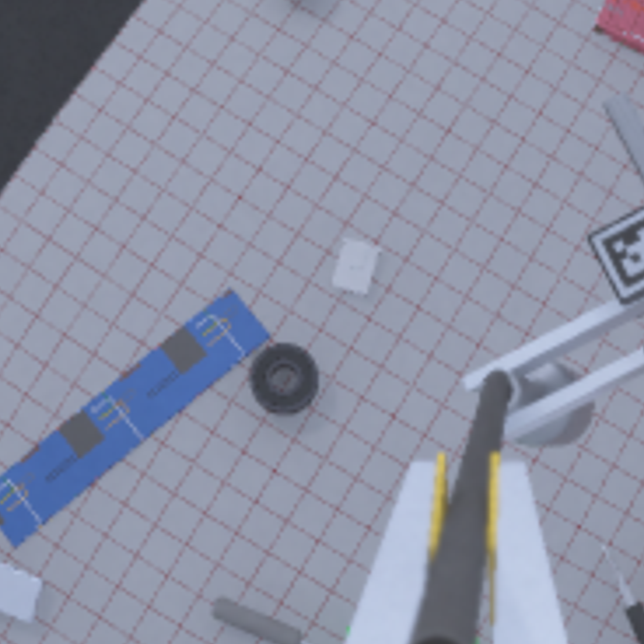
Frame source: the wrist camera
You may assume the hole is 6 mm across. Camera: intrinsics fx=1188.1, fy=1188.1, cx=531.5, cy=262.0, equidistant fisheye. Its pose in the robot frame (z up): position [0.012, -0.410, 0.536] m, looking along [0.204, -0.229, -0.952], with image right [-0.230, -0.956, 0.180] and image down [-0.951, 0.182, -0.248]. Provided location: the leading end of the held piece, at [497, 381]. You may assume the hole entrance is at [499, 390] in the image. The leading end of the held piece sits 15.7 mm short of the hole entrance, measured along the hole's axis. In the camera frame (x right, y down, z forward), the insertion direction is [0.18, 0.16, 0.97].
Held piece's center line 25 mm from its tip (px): [493, 400]
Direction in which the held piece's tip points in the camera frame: [0.00, -0.03, 1.00]
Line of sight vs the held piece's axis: 8°
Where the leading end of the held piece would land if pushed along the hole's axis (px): [513, 386]
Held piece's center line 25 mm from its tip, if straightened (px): [468, 372]

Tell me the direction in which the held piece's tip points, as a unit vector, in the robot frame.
[0.24, -0.23, -0.94]

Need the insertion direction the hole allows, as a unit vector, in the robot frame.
[0.00, -0.36, -0.93]

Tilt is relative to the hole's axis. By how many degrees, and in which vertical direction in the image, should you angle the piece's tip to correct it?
12° down

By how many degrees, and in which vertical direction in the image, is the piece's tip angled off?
12° up

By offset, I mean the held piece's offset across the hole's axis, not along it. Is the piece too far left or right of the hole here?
right

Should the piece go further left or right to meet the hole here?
left

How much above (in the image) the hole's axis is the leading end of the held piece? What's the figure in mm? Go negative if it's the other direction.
1

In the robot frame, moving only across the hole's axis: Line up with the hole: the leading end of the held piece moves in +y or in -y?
+y

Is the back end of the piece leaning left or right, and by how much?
Right, 10°

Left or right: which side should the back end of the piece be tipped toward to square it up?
Left
